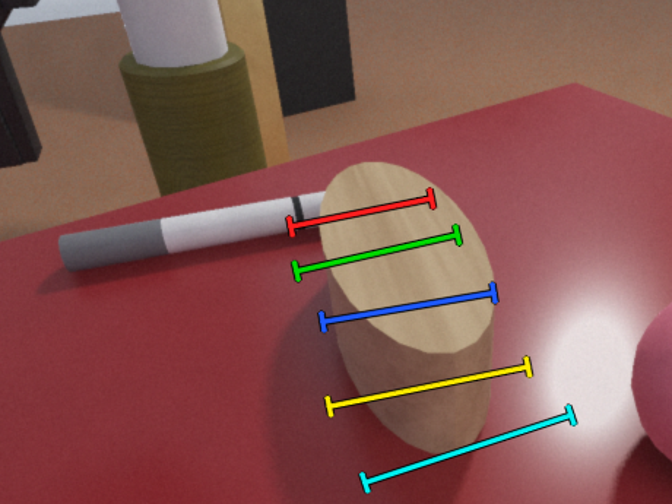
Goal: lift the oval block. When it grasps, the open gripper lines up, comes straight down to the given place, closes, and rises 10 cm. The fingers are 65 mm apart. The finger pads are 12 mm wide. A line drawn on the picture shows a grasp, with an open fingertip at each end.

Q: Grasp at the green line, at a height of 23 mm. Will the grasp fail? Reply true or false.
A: false
